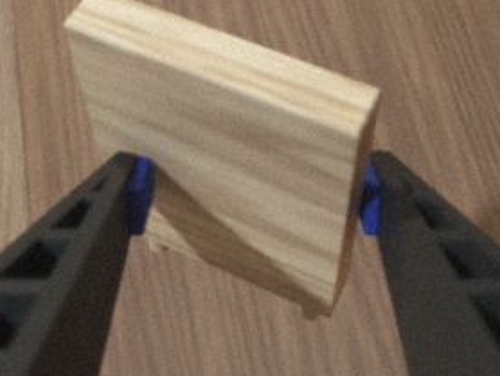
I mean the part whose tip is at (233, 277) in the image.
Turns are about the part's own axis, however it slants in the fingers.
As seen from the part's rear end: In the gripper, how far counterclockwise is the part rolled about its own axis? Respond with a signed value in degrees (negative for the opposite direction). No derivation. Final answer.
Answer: -26
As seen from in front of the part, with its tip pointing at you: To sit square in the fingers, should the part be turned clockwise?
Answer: Yes
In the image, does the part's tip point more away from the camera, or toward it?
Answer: Away
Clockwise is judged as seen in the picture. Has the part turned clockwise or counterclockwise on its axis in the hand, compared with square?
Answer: Clockwise
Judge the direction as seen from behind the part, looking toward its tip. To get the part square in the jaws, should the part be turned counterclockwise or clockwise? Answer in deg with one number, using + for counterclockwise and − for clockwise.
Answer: +26
